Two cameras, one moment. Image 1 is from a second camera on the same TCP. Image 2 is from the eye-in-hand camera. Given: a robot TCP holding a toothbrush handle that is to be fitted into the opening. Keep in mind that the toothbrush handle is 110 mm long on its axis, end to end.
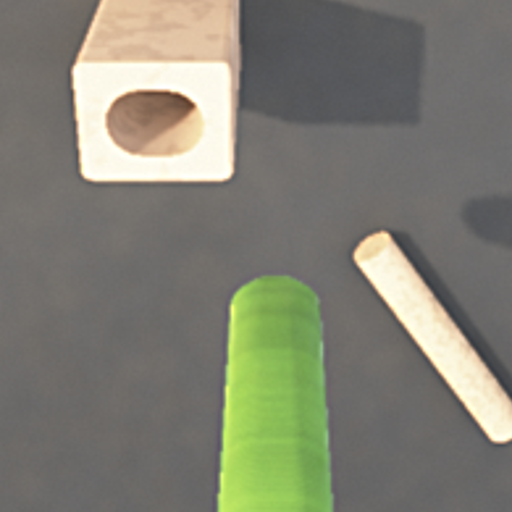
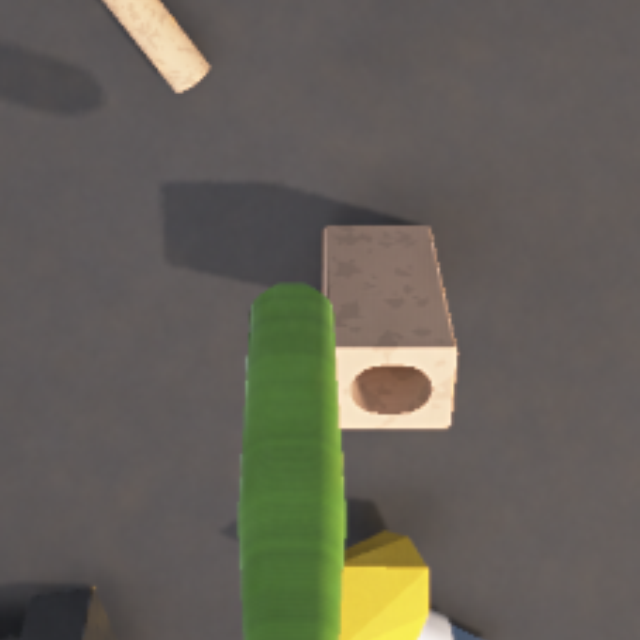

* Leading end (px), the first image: (275, 291)
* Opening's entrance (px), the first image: (154, 123)
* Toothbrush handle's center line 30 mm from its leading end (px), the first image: (275, 440)
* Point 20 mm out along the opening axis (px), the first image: (138, 197)
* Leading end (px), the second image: (291, 297)
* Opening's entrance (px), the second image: (391, 390)
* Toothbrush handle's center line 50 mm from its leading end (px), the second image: (291, 573)
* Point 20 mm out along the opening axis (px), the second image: (402, 480)
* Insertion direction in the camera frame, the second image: [0.00, -0.50, 0.86]
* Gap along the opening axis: 6 mm
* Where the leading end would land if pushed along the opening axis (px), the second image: (291, 273)
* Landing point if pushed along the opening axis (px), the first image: (275, 267)

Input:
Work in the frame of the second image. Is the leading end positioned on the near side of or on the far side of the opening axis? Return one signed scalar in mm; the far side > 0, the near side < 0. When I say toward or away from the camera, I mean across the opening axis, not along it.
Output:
-23

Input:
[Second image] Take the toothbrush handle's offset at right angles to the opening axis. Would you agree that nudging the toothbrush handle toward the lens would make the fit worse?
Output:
Yes

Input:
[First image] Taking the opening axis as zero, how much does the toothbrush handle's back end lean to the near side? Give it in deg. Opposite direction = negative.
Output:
0
